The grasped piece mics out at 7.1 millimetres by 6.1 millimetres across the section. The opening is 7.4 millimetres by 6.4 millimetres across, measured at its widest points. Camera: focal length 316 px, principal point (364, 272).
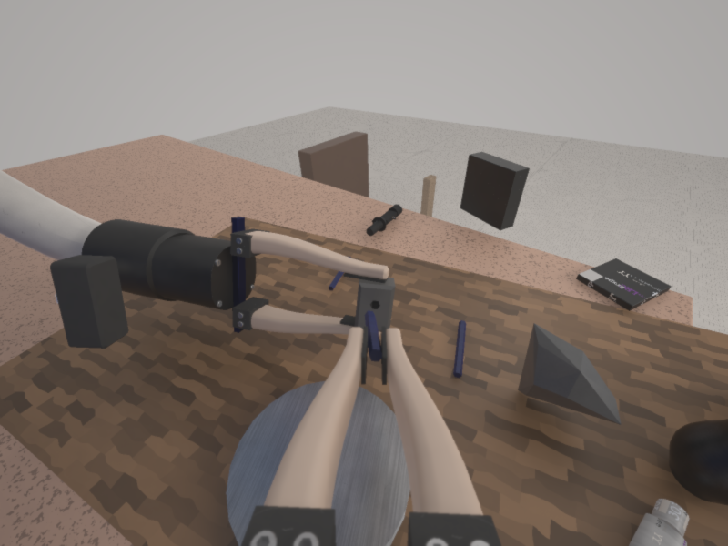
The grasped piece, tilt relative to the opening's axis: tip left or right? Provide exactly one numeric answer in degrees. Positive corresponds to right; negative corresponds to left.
-4

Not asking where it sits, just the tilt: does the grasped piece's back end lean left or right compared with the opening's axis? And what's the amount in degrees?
4 deg right

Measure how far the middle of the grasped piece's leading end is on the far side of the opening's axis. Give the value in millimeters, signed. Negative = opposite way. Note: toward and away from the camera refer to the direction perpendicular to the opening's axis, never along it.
0.7

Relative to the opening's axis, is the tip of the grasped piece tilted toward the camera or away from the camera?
away

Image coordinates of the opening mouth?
(375, 305)

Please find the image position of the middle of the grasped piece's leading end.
(369, 315)

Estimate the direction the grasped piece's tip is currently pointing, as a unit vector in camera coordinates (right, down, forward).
[-0.03, -0.18, 0.98]

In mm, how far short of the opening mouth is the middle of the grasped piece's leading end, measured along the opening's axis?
16.7 mm

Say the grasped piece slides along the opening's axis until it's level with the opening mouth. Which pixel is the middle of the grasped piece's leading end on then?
(370, 305)
